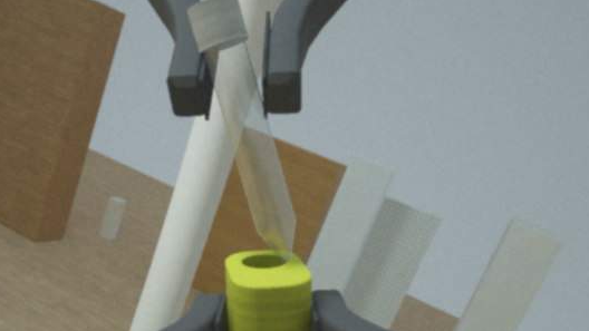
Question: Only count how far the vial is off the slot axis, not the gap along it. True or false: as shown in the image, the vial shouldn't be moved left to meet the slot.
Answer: False
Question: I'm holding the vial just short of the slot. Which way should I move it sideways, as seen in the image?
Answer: Left.
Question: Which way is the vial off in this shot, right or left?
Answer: It's off to the right.
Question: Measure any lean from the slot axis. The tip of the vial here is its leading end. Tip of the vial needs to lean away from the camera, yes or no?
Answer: Yes
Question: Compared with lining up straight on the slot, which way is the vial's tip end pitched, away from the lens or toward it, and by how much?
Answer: Toward the lens, 5°
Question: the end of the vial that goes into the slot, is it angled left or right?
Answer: right
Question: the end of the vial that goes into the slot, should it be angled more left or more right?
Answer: left
